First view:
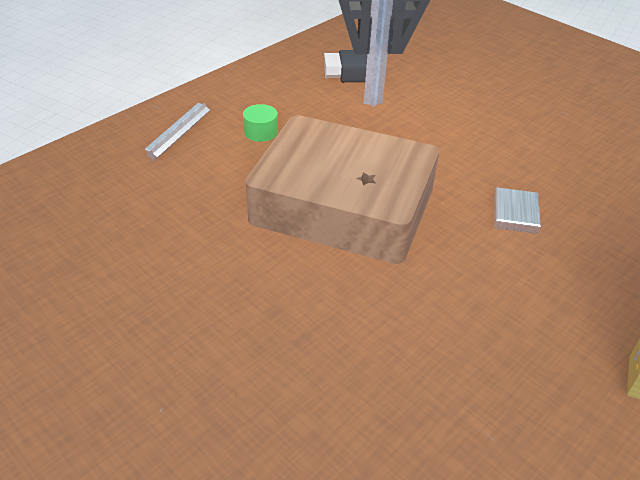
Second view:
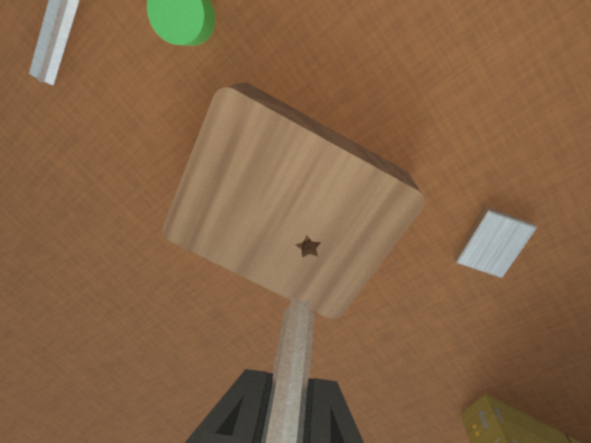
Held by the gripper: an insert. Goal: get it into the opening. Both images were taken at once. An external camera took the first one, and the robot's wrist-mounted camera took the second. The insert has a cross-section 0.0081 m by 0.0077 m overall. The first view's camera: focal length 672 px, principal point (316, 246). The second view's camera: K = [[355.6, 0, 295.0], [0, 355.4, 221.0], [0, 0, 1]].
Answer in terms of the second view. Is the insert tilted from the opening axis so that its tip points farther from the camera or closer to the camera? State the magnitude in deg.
0.2° farther
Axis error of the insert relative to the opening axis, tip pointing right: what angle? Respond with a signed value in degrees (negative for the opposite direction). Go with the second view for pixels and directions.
-0.2
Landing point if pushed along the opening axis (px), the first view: (366, 175)
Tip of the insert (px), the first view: (372, 102)
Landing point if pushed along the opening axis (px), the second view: (309, 240)
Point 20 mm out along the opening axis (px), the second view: (304, 277)
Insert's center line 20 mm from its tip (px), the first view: (376, 59)
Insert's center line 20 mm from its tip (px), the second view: (292, 365)
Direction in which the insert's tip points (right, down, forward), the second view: [0.10, -0.41, 0.91]
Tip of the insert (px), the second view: (299, 307)
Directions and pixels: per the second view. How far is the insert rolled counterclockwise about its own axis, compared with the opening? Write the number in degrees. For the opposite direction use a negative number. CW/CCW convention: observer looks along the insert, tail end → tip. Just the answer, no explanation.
+23.4
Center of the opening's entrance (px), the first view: (366, 178)
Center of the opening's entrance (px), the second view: (308, 247)
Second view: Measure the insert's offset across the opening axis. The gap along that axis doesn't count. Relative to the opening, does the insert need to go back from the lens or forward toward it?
Back from the lens, 3 mm.
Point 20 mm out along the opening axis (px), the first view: (369, 143)
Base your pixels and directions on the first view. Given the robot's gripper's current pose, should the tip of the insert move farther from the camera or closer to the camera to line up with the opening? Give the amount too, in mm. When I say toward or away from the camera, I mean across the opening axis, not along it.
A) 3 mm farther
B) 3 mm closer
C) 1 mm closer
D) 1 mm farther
B
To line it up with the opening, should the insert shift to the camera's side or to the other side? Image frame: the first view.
the camera's side
